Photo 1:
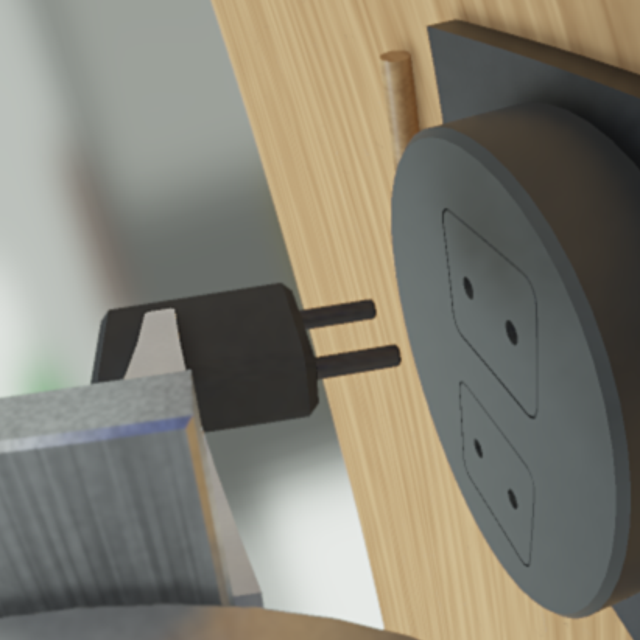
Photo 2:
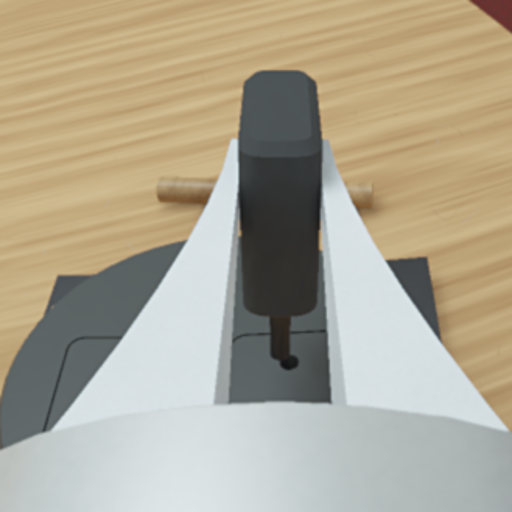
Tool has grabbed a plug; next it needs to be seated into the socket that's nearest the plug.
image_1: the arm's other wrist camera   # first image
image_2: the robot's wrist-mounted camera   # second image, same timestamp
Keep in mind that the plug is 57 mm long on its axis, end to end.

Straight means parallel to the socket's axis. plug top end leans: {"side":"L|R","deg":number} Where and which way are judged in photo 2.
{"side":"R","deg":7}
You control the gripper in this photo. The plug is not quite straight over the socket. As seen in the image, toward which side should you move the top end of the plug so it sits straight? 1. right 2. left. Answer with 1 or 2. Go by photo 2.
2
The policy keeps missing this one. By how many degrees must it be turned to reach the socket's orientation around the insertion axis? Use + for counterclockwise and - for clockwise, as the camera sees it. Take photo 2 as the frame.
-2°
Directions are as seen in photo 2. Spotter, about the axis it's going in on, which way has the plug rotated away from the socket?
Counterclockwise
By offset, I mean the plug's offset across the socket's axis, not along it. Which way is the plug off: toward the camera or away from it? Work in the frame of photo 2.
Away from the camera, 3.9 mm.
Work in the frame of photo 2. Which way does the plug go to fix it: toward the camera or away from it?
Toward the camera, 3.9 mm.
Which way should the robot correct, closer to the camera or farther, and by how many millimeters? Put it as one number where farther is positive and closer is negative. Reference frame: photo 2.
-3.9 mm
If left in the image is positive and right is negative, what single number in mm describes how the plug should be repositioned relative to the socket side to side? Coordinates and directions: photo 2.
+0.8 mm
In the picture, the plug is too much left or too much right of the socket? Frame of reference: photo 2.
Too much right
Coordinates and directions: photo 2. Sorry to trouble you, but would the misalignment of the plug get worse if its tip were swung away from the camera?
No
